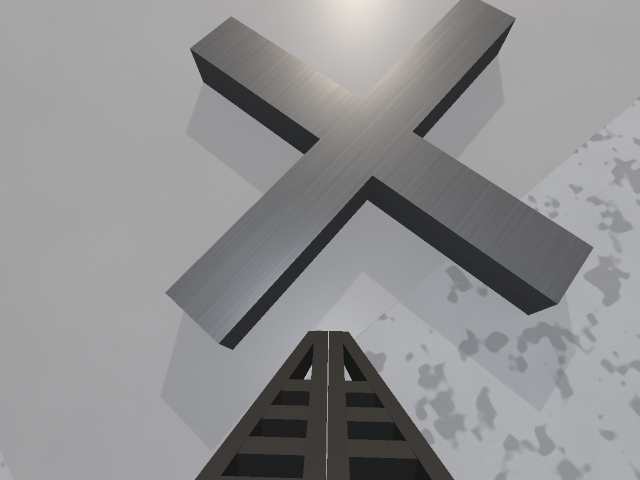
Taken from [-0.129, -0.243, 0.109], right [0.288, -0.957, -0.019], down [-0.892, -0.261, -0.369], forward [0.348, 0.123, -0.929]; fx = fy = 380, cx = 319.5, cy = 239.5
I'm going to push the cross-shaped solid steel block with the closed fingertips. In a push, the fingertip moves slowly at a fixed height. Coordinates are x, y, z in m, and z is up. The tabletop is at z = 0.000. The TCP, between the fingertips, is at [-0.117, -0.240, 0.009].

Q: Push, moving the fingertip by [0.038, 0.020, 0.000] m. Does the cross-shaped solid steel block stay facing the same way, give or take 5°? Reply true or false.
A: false

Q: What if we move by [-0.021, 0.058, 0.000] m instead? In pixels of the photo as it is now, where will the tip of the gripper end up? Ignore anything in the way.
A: [89, 352]

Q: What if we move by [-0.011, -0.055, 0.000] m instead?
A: [545, 458]
